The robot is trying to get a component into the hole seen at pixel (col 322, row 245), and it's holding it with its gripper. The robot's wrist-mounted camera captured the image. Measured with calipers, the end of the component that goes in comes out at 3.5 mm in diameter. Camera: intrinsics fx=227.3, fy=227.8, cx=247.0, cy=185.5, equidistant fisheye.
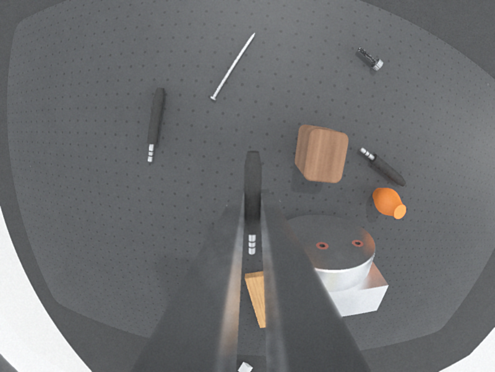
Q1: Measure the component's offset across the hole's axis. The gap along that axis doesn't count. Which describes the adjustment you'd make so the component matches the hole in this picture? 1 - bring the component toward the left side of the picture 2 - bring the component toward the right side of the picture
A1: 2
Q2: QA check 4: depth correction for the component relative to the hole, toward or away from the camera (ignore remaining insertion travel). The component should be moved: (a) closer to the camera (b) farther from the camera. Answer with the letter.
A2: b
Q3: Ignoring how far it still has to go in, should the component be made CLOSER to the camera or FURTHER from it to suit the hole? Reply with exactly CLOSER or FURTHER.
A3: FURTHER
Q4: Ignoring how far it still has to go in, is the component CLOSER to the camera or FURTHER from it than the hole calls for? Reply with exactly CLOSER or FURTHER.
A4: CLOSER
